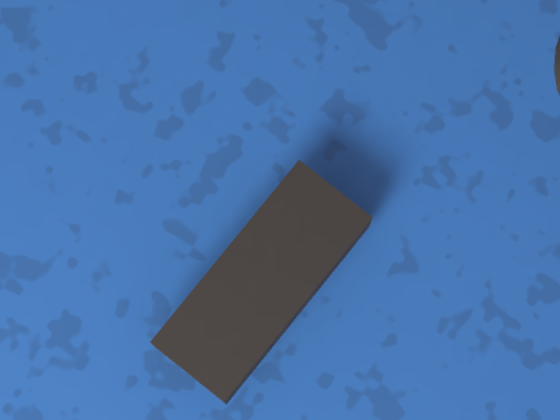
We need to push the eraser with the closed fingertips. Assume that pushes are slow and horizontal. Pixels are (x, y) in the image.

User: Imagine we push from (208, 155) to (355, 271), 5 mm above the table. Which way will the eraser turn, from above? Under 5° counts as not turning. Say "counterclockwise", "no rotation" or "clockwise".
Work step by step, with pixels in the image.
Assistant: In the image, it goes mostly right.
The center of mass is at (262, 282).
The push's line passes above the center of mass.
Pushing right, above the center of mass, turns it clockwise.
Answer: clockwise
